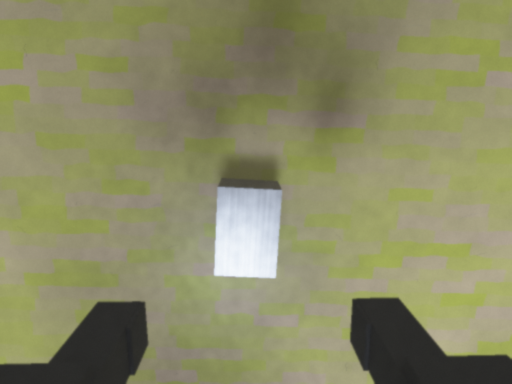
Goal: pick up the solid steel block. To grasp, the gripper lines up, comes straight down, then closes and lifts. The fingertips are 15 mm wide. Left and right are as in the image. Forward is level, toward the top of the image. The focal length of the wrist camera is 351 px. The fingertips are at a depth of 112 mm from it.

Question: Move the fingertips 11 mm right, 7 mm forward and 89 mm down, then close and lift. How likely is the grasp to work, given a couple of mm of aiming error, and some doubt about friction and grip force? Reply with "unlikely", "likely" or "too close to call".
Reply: likely

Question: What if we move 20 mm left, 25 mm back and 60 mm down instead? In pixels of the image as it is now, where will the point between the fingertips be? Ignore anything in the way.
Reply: [208, 297]

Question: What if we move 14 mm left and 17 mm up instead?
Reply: [199, 357]

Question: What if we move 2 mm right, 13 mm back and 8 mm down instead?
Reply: [254, 342]

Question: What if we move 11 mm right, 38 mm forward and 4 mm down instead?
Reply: [283, 204]

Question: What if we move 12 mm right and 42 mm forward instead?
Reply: [290, 191]

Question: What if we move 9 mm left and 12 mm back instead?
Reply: [220, 354]

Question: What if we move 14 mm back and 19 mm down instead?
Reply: [249, 327]
